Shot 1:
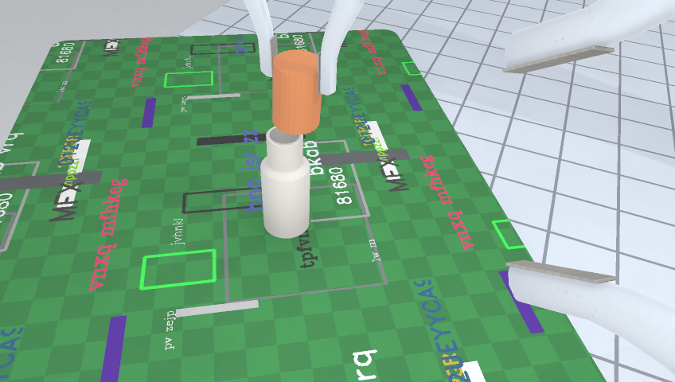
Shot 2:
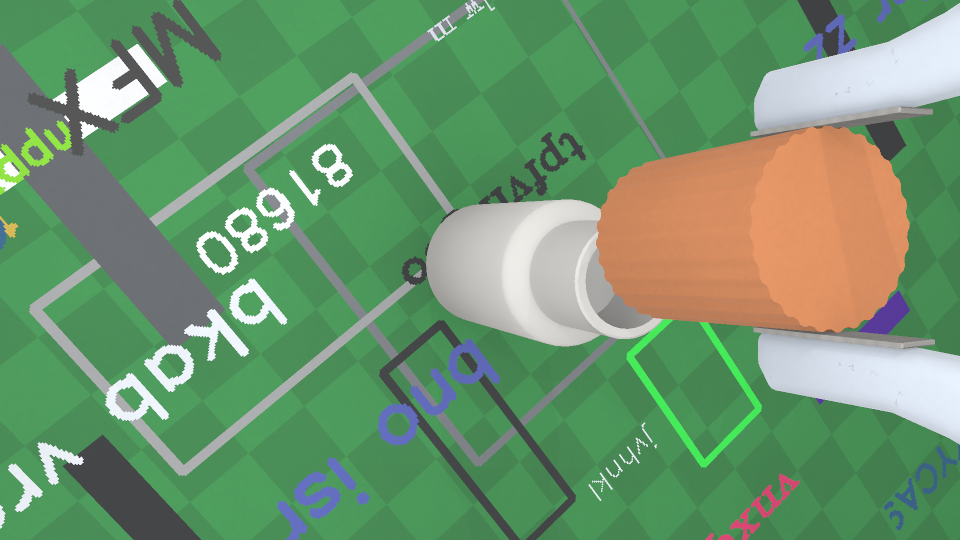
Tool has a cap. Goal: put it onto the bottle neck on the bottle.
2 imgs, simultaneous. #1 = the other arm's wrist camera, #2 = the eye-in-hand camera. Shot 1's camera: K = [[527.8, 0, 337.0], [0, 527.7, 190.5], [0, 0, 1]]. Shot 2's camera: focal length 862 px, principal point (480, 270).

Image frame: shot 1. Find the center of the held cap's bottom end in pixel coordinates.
(296, 120)

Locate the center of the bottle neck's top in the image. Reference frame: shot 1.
(284, 134)

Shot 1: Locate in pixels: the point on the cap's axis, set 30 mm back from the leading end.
(298, 65)

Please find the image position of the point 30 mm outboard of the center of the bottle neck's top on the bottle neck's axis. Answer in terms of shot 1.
(283, 81)

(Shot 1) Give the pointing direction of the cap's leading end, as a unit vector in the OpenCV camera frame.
[-0.09, 0.72, 0.68]

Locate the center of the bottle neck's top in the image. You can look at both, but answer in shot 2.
(628, 280)

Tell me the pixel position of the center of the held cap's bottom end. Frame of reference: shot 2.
(665, 239)

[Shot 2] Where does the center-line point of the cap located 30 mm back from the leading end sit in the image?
(821, 229)

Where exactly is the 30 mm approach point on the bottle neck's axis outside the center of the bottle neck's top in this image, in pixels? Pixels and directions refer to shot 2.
(757, 294)

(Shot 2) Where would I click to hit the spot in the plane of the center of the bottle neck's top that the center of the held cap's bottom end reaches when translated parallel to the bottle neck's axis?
(627, 238)

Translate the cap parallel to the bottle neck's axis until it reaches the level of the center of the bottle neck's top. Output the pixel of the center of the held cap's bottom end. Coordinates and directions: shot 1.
(296, 138)

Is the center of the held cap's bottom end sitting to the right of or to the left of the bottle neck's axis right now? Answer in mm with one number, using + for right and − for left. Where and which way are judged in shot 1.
5.7

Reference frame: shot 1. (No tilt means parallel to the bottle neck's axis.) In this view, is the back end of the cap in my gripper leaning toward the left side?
No

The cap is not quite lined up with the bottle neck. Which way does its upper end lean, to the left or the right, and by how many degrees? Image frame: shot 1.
To the right, 2°

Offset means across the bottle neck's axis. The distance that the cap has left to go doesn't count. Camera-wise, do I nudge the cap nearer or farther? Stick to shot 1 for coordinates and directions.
farther

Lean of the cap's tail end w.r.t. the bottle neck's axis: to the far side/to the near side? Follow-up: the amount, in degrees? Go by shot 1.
Near side, 2°

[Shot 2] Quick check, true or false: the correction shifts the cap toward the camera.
False

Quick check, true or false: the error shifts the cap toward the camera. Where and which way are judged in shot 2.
True

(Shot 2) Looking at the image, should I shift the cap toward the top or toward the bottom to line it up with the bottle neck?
Shift it toward the bottom of the image.
